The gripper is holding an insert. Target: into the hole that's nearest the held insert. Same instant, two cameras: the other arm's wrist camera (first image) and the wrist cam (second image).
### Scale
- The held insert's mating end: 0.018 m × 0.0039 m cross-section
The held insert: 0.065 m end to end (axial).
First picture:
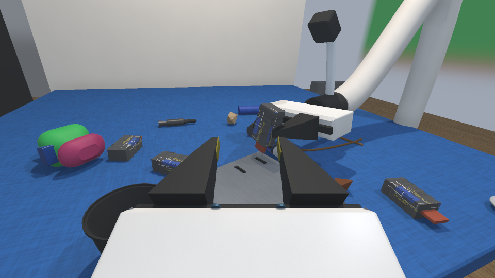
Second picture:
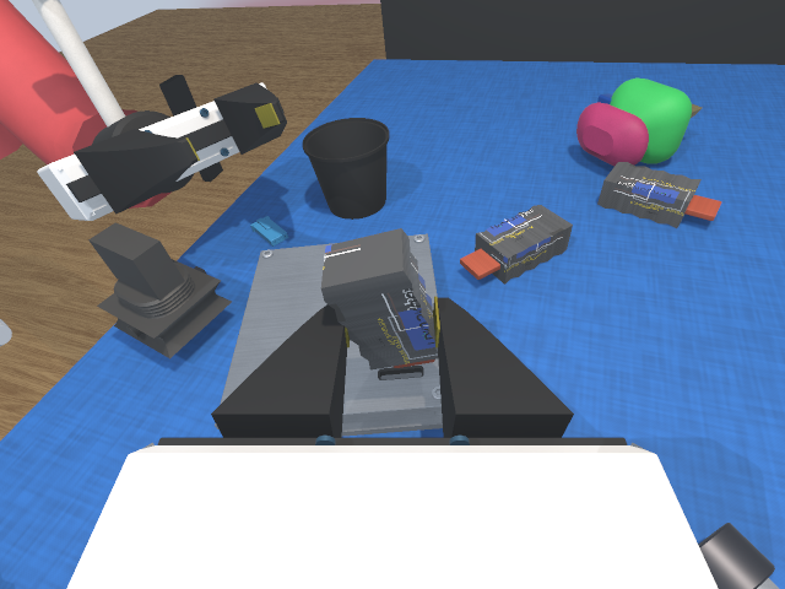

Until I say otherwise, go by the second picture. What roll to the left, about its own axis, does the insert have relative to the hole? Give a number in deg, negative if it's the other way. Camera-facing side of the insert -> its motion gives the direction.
2
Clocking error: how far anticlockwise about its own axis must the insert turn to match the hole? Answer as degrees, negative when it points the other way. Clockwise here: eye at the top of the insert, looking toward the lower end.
2
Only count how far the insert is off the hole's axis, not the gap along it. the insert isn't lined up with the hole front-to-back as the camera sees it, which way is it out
forward, toward the camera
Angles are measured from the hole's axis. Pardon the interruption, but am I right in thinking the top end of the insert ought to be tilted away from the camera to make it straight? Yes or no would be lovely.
Yes
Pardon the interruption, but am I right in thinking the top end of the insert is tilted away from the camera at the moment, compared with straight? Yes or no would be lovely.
No
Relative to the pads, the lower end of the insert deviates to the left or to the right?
Right
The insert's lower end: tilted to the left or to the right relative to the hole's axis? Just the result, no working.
Right
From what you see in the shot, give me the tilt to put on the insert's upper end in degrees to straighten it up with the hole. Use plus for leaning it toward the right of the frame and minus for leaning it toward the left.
11°
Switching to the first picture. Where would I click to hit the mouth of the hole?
(260, 160)
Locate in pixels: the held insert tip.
(259, 149)
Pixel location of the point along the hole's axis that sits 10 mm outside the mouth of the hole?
(261, 153)
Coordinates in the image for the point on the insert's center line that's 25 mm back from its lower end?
(264, 134)
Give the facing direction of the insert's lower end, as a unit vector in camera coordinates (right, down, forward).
[-0.23, 0.85, 0.47]
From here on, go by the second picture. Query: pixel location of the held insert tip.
(414, 361)
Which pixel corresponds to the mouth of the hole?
(400, 372)
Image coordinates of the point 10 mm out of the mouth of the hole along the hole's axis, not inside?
(398, 359)
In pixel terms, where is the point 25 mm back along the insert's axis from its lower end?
(397, 328)
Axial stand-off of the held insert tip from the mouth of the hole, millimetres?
12.4 mm
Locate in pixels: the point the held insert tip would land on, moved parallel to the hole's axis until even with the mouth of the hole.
(416, 378)
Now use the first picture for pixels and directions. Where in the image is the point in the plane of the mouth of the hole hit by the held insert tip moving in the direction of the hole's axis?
(259, 157)
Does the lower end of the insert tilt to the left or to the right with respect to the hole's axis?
Left
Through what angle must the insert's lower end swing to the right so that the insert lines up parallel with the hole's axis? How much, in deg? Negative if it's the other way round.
11
